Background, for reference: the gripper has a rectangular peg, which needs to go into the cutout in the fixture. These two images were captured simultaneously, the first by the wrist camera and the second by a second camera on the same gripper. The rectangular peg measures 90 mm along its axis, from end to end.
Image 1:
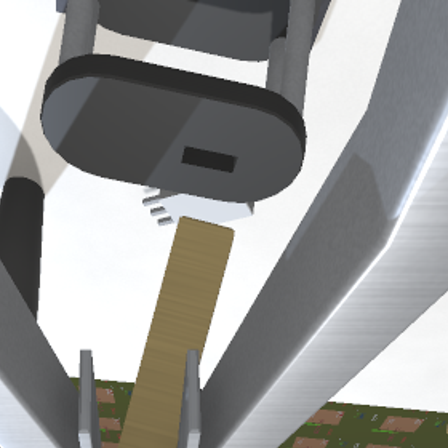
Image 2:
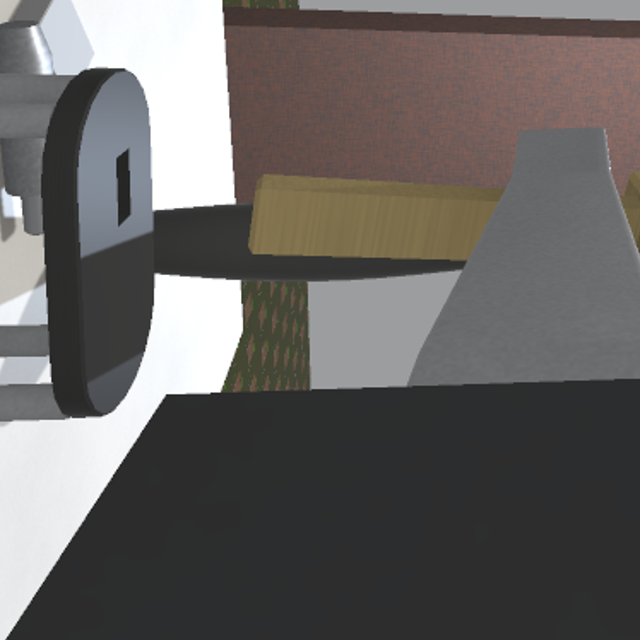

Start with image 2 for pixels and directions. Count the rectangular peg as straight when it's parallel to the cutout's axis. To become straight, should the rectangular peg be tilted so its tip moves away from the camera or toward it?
It should be tilted so its tip moves away from the camera.
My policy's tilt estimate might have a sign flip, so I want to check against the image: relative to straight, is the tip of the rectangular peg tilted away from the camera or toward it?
The tip is tilted toward the camera.
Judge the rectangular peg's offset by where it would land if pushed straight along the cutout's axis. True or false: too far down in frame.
True
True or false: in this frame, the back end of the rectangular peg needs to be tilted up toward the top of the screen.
True
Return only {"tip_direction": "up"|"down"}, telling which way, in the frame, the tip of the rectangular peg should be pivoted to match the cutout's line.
{"tip_direction": "down"}
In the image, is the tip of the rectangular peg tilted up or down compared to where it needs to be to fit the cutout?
up
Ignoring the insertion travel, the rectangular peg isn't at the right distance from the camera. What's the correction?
Move it farther from the camera.
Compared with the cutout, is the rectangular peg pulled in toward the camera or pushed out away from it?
Pulled in
